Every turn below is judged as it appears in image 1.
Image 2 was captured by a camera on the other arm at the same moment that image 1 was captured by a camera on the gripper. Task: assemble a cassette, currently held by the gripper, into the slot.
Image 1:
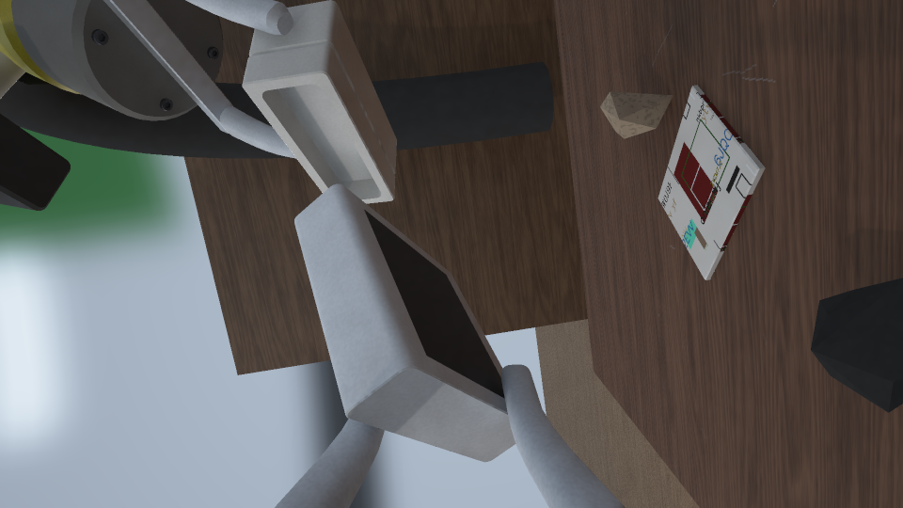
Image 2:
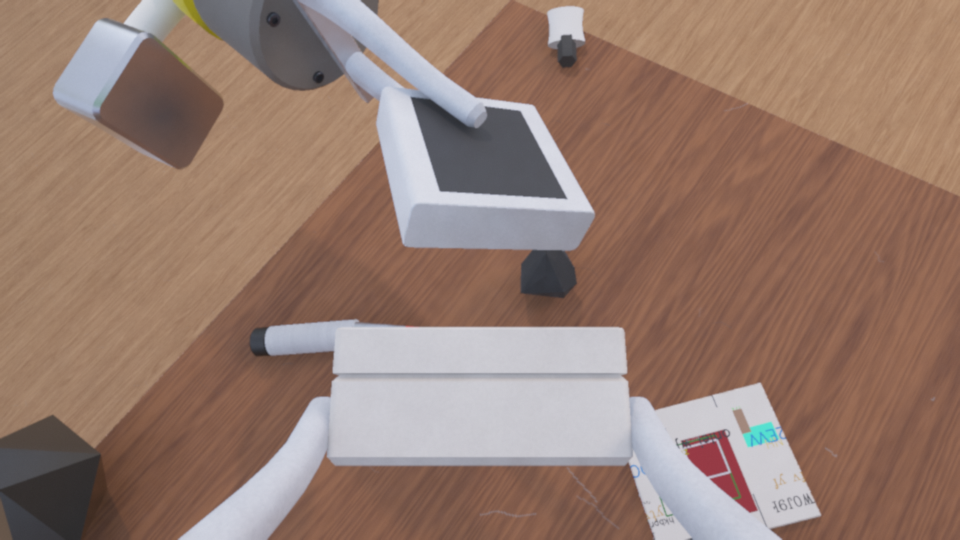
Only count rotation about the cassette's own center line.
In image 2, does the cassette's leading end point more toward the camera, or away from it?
Toward
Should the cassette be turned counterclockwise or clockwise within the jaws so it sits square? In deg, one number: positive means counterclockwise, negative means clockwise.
-34
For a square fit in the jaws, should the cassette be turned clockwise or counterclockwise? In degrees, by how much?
34 degrees clockwise
